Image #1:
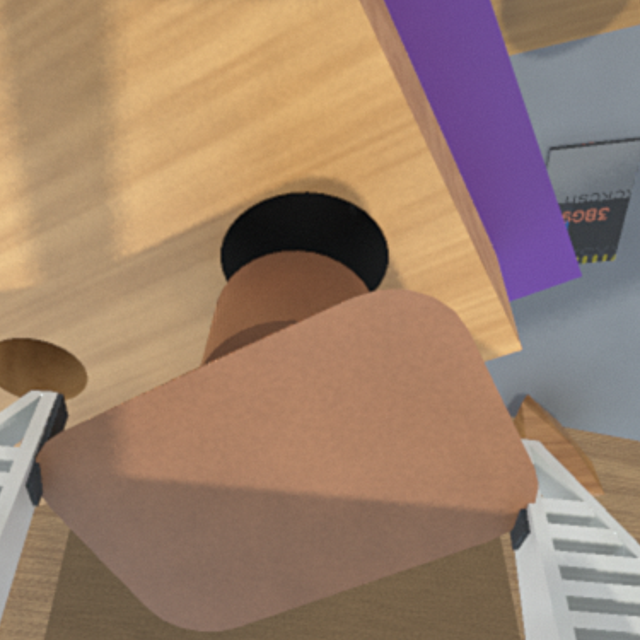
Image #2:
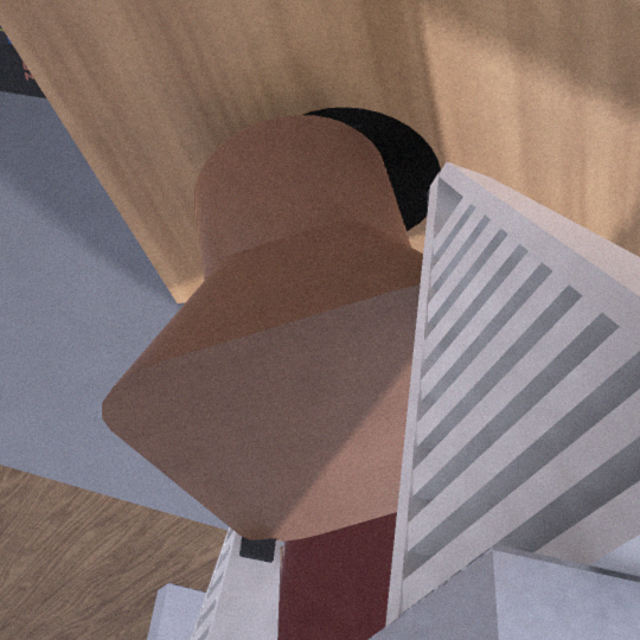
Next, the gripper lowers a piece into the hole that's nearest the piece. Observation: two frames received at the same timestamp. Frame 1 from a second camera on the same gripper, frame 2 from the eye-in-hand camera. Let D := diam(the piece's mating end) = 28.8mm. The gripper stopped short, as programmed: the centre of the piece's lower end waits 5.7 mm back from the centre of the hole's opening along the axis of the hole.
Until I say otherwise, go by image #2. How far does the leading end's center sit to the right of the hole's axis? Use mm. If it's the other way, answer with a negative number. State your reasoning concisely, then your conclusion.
Leading end at (290, 185), hole at (349, 181)
Gap along the axis ≈ 5.7 mm
Pushed straight in, it lands at (294, 159)
Its miss has a component of 57.4 px left
Scale that way ≈ 6.38 px/mm
Offset = 57.4 / 6.38 = 9.0 mm
So: -9.0
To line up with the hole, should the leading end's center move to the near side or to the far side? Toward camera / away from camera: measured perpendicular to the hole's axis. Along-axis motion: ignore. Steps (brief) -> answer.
Image #2: leading end at (290, 185), hole at (349, 181)
Image #1: leading end at (296, 322), hole at (304, 261)
Let g be the gap along the axis, d the offset away from image #2's camera, and s the offset to the right in image #2
s ≈ -9.0 mm
In image #2 it looks 1.6 mm out along the axis: 0.69 g + 0.72 d + 0.04 s = 1.6
In image #1 it looks -1.6 mm across the axis (right is positive): 0.99 d - 0.14 s = -1.6
Solving: g = 5.9 mm, d = -2.9 mm
So: Far side
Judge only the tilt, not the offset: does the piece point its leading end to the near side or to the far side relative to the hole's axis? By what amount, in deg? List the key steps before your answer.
If it were straight, the piece would be seen about 45° from end-on
It's seen about 47° from end-on
Its tail end leans 47 - 45 = 2° to the far side, so its leading end points to the near side
So: Near side, 2 deg
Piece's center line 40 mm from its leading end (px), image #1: (287, 474)
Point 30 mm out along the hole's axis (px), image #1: (305, 398)
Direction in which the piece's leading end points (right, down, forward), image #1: [0.01, -0.53, 0.85]
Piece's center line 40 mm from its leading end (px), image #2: (344, 422)
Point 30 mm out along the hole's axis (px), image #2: (332, 335)
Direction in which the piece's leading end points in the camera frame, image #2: [-0.22, -0.79, 0.57]
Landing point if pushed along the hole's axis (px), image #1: (296, 300)
